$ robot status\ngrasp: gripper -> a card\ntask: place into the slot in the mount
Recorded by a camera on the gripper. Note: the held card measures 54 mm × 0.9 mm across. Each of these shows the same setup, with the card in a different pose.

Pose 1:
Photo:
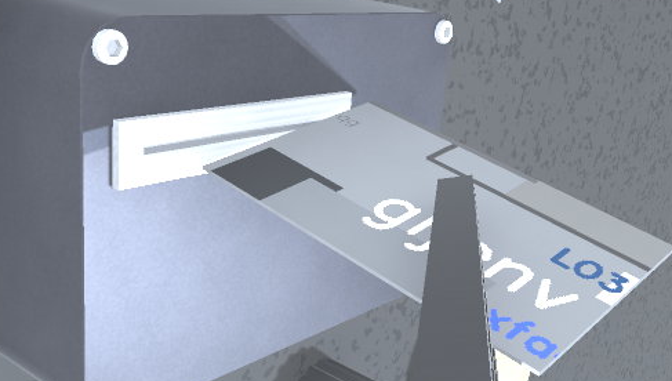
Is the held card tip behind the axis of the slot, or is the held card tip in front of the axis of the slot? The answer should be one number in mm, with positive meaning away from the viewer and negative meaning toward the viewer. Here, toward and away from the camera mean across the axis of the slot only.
12
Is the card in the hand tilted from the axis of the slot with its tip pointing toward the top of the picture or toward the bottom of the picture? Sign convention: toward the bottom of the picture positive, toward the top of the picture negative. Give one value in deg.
-8
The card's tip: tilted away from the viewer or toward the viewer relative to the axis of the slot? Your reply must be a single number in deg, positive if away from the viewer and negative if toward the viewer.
-3
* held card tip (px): (295, 131)
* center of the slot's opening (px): (250, 135)
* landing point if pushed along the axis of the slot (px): (291, 129)
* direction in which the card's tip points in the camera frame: [-0.78, -0.41, 0.47]

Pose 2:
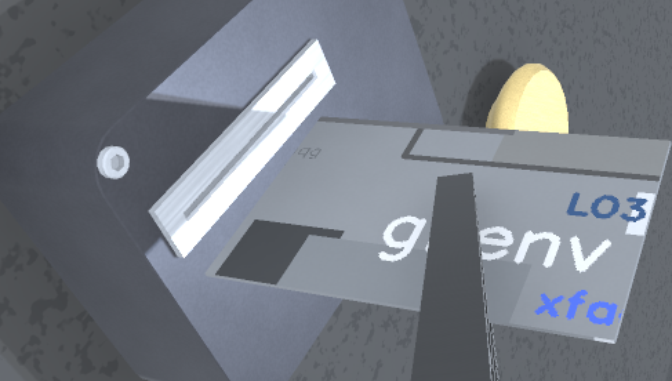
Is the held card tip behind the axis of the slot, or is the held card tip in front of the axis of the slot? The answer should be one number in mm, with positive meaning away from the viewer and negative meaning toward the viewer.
-5
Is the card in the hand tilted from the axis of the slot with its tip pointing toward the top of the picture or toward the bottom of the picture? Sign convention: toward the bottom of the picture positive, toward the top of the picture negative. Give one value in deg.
-1
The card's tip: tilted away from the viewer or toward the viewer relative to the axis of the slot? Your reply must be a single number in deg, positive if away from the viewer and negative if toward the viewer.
-6
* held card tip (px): (268, 189)
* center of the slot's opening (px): (256, 139)
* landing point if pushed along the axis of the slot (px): (239, 186)
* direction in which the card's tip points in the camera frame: [-0.91, -0.10, 0.39]
